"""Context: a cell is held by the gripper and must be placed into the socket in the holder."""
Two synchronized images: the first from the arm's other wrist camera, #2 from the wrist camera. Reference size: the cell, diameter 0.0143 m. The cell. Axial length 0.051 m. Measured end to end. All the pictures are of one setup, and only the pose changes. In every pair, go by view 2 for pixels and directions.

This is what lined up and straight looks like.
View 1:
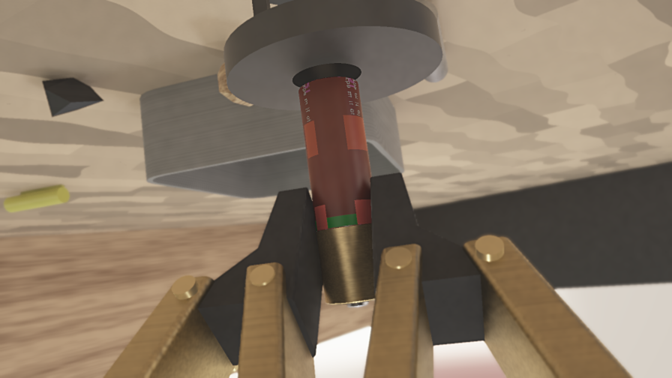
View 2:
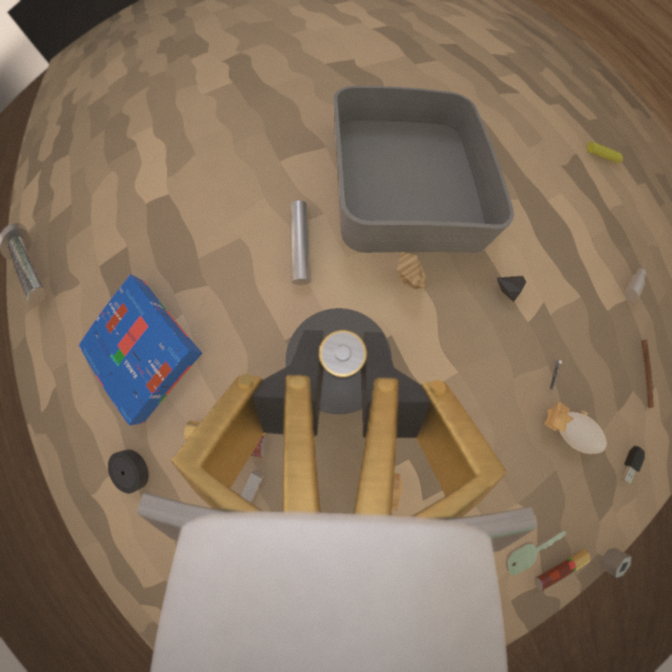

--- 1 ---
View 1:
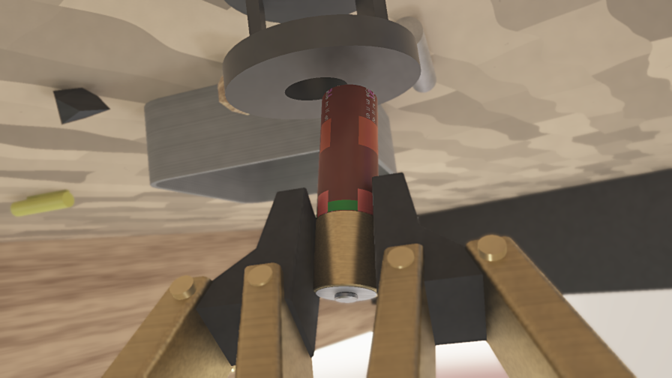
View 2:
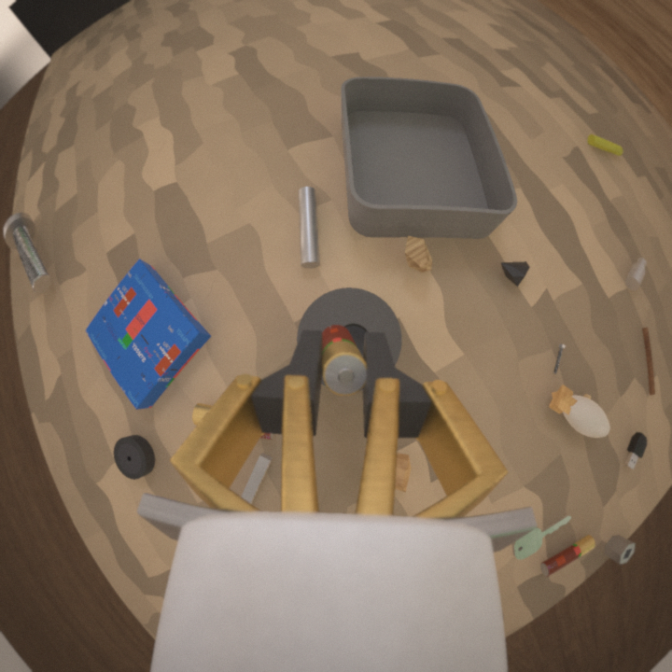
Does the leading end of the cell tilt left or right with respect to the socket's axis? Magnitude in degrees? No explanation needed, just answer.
left, 5°

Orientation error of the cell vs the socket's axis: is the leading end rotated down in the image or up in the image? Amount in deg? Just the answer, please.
up, 19°

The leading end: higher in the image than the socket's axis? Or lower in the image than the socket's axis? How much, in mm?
lower, 0.1 mm

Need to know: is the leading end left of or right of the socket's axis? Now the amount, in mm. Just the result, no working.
left, 8.3 mm

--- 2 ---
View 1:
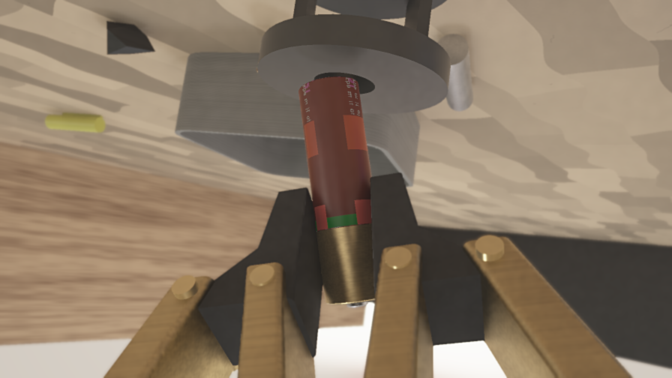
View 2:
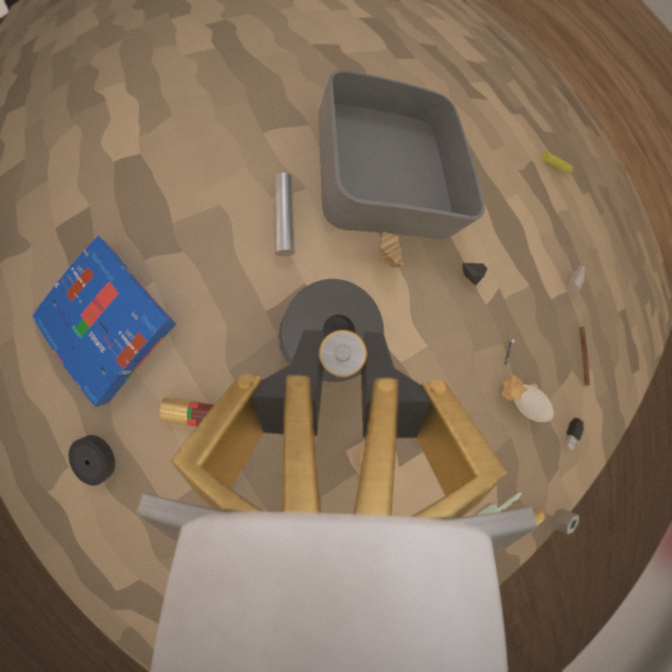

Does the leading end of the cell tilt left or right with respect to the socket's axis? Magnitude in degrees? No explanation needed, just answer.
right, 15°

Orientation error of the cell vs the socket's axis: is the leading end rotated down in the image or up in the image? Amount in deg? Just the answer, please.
down, 3°

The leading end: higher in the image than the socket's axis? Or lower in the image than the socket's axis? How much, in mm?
lower, 15.1 mm
